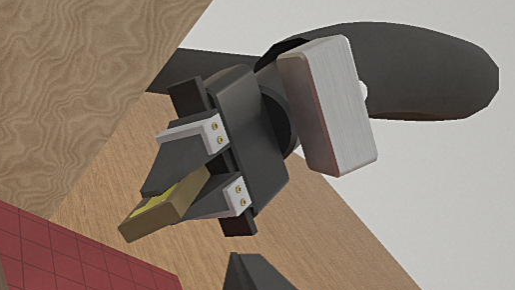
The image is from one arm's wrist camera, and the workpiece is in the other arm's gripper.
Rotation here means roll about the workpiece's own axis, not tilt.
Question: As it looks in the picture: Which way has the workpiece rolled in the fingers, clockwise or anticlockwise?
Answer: Anticlockwise
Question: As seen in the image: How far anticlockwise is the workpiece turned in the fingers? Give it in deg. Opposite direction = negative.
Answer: 11
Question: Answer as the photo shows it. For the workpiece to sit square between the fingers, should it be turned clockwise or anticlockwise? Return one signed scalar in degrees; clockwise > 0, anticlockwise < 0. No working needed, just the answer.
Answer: 11
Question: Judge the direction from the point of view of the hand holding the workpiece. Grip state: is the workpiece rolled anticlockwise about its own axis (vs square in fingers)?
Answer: No
